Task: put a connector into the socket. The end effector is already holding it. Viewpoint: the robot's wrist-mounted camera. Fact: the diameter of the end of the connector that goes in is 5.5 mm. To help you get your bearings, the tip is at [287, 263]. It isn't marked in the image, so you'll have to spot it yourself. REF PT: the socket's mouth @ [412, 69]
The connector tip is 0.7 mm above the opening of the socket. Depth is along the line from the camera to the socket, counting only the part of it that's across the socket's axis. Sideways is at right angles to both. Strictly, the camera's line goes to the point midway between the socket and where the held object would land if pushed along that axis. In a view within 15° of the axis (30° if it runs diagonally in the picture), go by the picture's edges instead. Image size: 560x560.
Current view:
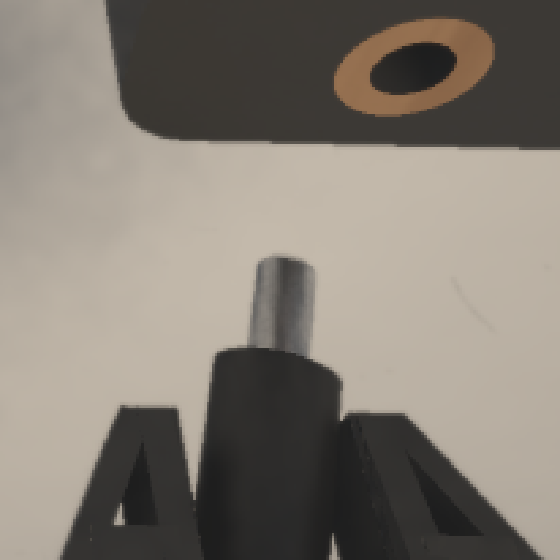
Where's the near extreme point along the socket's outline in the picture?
[407, 44]
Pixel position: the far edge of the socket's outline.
[417, 92]
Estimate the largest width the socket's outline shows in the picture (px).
89 px
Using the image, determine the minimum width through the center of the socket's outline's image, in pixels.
48 px
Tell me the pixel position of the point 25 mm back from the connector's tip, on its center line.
[260, 530]
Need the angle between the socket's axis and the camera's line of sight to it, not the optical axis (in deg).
53 deg
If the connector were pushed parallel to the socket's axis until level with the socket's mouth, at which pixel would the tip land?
[285, 256]
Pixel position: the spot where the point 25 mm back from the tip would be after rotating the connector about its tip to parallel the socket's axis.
[359, 534]
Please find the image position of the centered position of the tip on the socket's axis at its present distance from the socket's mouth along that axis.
[415, 76]
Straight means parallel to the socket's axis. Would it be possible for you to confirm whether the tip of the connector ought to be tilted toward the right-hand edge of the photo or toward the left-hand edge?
It ought to be tilted toward the left-hand edge.
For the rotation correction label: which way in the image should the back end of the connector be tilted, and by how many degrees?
Right, 18°
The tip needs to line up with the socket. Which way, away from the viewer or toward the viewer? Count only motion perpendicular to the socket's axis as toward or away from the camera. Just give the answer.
Toward
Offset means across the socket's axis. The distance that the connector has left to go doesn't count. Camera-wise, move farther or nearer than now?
Nearer
